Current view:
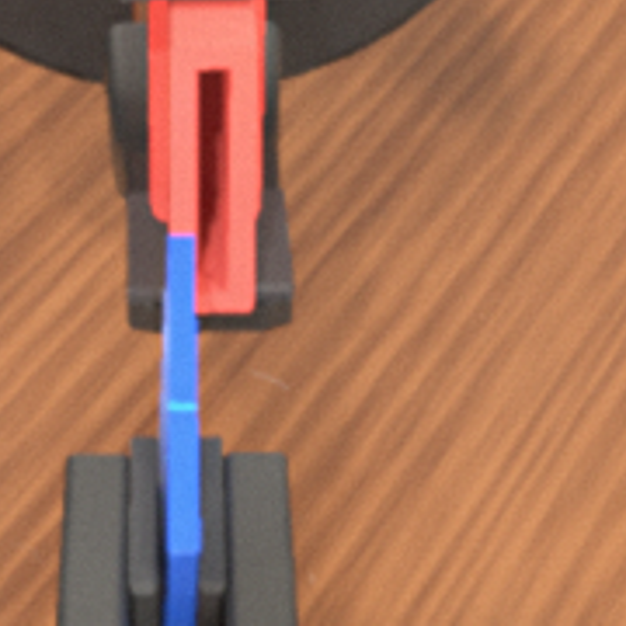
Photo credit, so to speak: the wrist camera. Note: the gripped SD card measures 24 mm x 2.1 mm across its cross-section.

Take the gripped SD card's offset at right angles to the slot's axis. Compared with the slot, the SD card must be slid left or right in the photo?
Right
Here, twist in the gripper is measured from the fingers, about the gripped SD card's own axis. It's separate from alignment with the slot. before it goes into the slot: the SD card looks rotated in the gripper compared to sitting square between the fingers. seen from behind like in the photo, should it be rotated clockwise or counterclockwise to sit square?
counterclockwise
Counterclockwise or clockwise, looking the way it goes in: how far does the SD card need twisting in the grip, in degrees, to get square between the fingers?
counterclockwise, 3 degrees
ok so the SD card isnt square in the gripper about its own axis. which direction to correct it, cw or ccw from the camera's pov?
ccw
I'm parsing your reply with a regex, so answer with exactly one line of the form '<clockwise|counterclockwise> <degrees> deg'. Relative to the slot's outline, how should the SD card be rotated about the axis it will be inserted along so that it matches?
counterclockwise 3 deg
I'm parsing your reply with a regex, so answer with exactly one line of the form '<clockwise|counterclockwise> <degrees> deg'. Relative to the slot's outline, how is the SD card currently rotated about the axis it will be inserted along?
clockwise 3 deg
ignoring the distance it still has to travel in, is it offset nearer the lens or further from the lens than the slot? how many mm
further from the lens, 11 mm
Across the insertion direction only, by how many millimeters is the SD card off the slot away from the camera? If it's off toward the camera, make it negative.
+11 mm
